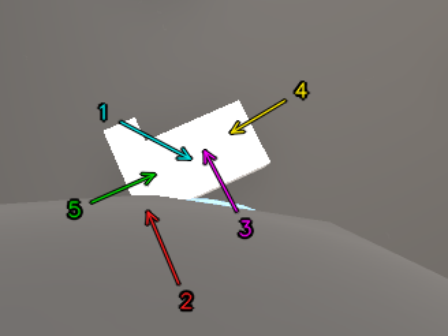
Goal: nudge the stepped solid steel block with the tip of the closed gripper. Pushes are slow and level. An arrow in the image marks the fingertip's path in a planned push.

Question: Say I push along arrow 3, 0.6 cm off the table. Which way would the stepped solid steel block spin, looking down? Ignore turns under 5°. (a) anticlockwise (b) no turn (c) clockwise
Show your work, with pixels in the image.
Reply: The push goes from (236, 211) to (204, 151).
In the image, it goes mostly up.
The center of mass is at (174, 164). Projected to the push's height, it's at (174, 169).
The push's line passes right of the center of mass.
Pushing up, right of the center of mass, turns it counterclockwise.
Answer: a
